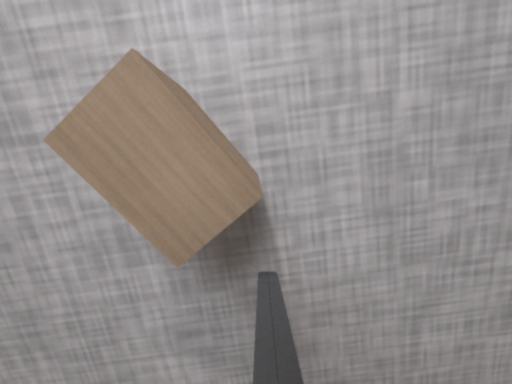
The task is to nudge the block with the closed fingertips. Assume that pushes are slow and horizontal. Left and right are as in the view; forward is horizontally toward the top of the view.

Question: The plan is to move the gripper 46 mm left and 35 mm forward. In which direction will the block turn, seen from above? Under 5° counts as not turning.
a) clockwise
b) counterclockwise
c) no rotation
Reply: a
